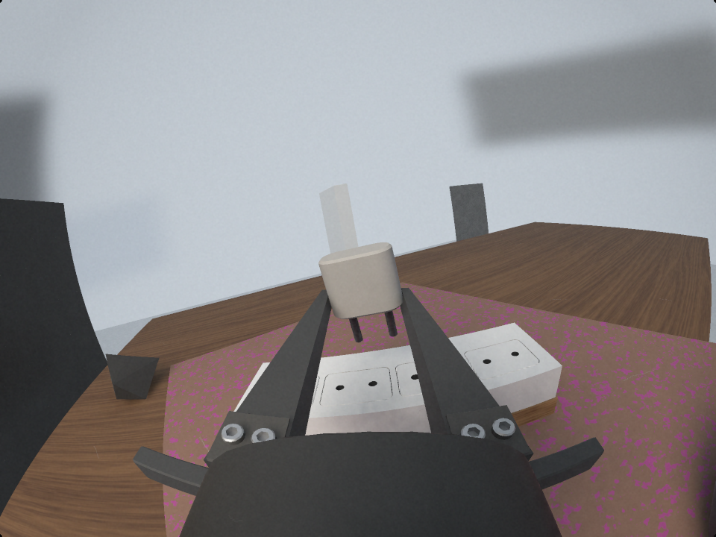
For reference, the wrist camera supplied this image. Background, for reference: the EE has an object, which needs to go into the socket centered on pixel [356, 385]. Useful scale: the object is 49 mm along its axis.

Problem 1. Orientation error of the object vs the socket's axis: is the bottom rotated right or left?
Right

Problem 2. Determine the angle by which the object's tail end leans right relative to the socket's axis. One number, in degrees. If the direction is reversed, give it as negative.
-4

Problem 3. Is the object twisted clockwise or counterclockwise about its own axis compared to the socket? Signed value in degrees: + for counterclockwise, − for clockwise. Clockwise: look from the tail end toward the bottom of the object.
-5

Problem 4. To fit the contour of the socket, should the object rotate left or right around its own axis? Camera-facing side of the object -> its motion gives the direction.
Right

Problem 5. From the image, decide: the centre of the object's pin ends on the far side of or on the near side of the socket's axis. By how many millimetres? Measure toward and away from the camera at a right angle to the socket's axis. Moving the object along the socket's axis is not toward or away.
3.8 mm to the far side

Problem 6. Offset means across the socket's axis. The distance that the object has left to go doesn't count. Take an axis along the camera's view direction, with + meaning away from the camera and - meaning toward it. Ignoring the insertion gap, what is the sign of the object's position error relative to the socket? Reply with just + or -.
+

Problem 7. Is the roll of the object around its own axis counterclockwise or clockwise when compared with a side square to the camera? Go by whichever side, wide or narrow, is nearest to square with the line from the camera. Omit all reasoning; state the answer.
Clockwise

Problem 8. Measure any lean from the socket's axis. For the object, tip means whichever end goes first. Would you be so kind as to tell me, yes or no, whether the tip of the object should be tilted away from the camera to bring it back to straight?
No

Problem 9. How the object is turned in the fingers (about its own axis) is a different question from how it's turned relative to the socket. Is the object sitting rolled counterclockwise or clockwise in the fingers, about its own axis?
Clockwise

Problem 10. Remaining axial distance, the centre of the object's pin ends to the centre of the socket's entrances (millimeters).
26.2 mm

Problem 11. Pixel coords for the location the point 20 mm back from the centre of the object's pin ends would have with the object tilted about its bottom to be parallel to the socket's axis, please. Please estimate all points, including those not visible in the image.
[370, 304]

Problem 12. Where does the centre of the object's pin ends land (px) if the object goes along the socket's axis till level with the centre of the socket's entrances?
[383, 376]

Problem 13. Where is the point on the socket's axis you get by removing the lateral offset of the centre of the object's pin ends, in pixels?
[347, 347]

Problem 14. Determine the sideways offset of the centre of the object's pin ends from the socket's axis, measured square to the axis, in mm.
16.5
